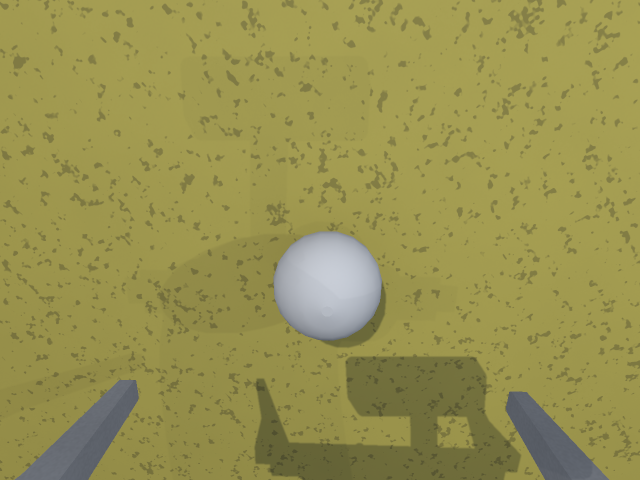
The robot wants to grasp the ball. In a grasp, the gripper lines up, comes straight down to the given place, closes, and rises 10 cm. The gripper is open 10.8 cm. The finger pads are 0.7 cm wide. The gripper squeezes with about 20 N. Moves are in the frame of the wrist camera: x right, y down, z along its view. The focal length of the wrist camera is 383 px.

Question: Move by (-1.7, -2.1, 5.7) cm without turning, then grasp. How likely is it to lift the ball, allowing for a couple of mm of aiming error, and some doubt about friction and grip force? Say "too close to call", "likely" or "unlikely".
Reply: too close to call

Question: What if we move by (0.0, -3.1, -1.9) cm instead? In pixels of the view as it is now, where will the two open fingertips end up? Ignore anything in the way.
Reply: (101, 291) and (545, 303)

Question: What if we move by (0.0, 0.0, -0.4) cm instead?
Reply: (130, 393) and (514, 405)
